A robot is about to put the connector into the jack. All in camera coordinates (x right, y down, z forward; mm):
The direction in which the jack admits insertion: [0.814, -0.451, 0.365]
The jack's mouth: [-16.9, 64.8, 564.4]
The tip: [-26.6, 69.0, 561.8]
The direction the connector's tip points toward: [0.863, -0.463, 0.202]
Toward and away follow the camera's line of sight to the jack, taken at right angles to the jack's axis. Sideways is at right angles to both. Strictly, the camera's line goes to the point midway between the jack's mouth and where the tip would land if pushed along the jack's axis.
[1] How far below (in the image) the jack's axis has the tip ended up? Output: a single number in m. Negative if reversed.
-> -0.0012
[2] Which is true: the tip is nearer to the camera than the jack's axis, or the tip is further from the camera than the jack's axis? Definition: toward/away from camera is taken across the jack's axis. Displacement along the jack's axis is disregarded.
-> further
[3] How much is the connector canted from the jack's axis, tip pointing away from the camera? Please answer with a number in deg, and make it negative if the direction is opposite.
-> -10
